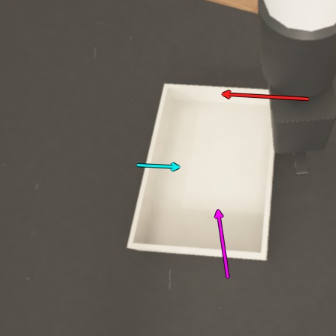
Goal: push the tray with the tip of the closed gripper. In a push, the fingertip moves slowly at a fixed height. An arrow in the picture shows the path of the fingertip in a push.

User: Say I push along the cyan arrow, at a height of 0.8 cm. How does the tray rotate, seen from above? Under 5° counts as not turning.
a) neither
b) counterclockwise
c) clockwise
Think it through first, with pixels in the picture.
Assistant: The push goes from (137, 165) to (178, 167).
In the picture, it goes mostly right.
The center of mass is at (213, 168).
The push's line passes through the center of mass.
Pushing right, through the center of mass, slides it with almost no turn.
Answer: a
